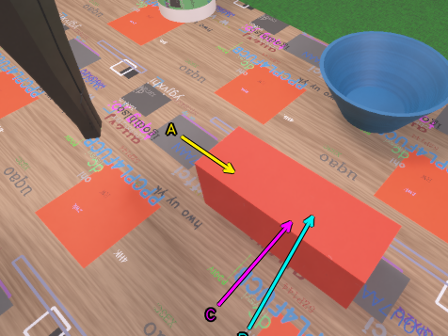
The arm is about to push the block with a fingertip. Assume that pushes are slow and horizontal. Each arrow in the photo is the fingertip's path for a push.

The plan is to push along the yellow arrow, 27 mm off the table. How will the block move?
It slides along with almost no turn.
